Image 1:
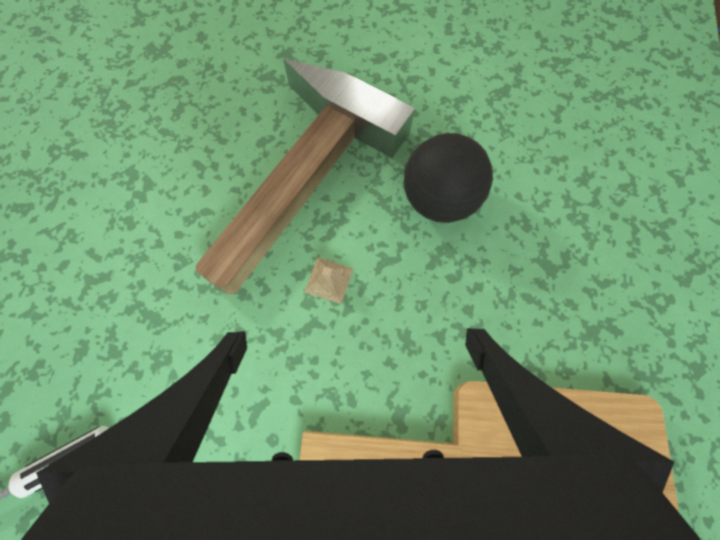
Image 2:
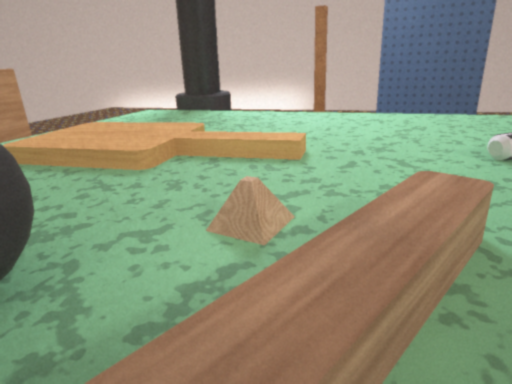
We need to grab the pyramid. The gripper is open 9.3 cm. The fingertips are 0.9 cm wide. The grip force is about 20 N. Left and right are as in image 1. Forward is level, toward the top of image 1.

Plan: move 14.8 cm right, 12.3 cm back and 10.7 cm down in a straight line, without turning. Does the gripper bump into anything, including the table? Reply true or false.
true
